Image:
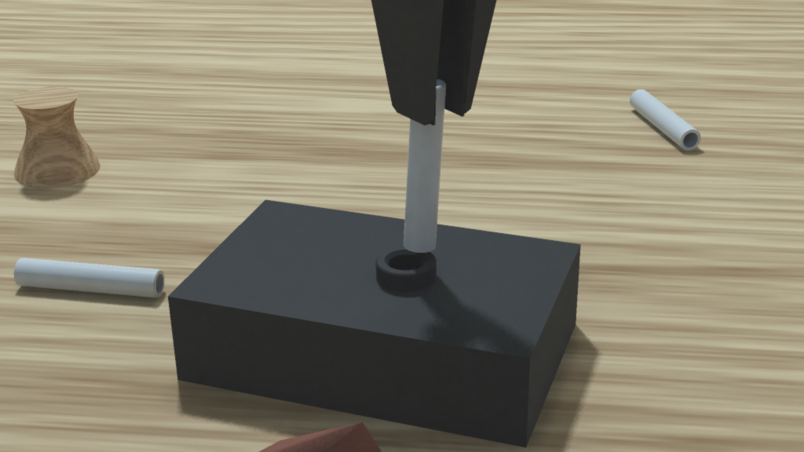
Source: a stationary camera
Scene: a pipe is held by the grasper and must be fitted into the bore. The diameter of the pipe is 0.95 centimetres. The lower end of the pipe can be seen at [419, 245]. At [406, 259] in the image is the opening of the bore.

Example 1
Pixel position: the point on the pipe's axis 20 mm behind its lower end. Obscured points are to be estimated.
[423, 182]

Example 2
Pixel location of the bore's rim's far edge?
[406, 251]

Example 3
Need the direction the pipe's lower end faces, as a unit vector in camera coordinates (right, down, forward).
[-0.05, 0.90, 0.43]

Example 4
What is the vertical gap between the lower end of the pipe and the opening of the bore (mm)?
3.2 mm

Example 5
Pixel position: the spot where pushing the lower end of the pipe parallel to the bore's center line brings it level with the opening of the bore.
[419, 255]

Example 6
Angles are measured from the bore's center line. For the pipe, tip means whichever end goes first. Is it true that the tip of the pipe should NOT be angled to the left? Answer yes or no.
yes

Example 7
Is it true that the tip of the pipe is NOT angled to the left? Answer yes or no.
no

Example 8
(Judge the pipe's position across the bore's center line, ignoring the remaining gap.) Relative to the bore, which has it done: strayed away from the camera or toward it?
away

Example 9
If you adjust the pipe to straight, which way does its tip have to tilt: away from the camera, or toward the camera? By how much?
Away from the camera, 2 degrees

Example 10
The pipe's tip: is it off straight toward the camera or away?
Toward, by 2°.

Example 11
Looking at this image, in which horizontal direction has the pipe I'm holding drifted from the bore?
To the right.
